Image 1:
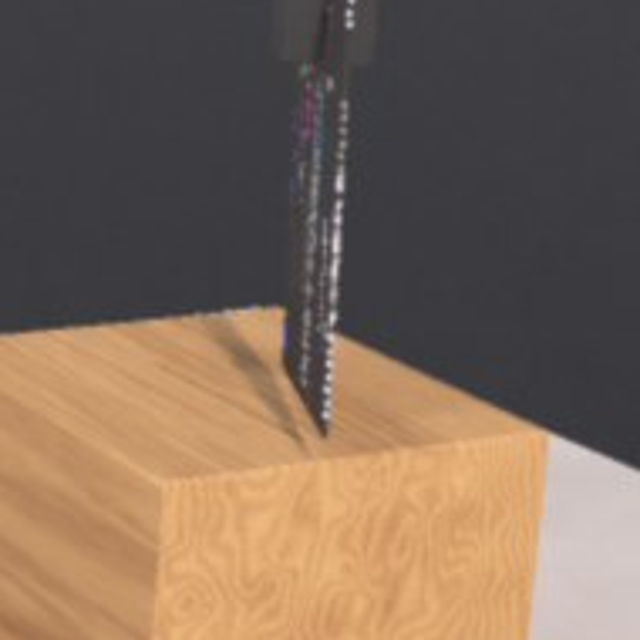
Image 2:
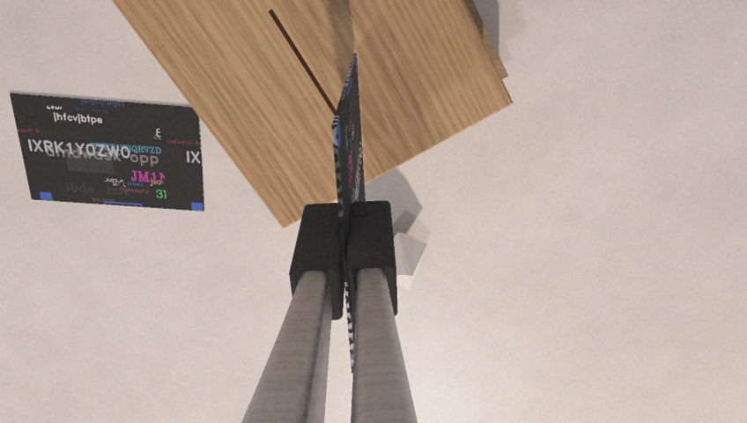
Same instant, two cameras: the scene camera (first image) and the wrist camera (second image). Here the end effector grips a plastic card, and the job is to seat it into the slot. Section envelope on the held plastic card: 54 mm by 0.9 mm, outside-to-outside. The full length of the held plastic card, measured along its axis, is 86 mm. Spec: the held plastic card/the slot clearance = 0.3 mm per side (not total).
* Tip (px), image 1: (303,401)
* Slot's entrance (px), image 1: (225,399)
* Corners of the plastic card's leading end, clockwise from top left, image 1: (281,368), (286,368), (326,438), (321,437)
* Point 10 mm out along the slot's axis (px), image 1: (229,352)
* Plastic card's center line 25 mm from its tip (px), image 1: (309,279)
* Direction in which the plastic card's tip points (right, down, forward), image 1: [-0.04, 0.99, 0.13]
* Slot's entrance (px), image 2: (317,85)
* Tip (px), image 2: (360,136)
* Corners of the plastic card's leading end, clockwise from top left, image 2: (354,57), (356,57), (365,206), (363,206)
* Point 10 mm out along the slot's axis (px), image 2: (315,93)
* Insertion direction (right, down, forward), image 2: [-0.01, -0.44, 0.90]
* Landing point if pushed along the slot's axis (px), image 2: (360,131)
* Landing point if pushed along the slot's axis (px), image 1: (300,428)
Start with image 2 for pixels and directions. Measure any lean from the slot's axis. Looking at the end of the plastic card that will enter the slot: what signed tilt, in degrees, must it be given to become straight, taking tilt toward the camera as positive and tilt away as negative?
2°
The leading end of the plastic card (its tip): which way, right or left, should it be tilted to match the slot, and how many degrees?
Left, 2°
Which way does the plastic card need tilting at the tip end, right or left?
Left
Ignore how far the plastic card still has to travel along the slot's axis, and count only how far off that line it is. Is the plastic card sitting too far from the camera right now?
Yes
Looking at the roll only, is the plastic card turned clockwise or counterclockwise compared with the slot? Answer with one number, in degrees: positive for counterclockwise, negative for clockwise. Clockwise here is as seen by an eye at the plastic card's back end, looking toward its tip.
-28
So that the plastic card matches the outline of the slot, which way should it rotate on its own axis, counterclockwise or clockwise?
Counterclockwise
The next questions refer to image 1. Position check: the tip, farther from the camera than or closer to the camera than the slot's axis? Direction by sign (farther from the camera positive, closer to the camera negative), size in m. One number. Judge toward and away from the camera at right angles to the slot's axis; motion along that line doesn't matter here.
-0.0141
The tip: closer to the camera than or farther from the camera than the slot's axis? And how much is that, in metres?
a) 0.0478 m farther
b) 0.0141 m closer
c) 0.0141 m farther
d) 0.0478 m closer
b
